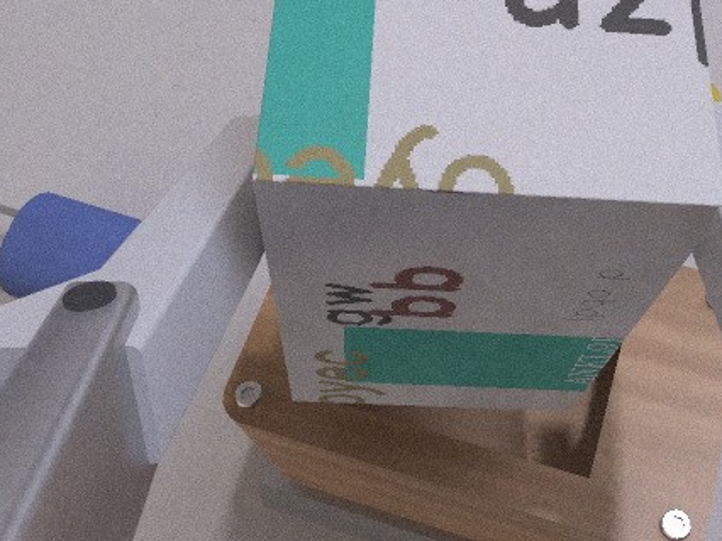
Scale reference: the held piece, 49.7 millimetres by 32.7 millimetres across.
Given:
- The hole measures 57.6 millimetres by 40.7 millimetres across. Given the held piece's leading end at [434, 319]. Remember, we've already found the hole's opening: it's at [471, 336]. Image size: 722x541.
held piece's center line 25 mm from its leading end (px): [445, 268]
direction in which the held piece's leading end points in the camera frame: [-0.09, 0.48, 0.87]
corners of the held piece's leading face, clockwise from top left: [308, 233], [561, 246], [568, 411], [292, 401]
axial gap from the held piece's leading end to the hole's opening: 13 mm
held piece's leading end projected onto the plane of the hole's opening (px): [440, 344]
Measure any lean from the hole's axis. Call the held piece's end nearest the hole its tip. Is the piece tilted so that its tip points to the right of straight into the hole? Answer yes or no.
no
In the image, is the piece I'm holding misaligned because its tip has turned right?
No
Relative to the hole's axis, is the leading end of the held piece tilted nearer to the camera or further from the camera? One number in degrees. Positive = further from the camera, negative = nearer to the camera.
+4
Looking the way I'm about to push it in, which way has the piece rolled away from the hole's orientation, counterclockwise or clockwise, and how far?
Counterclockwise, 17°.
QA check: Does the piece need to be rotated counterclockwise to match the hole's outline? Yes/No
No
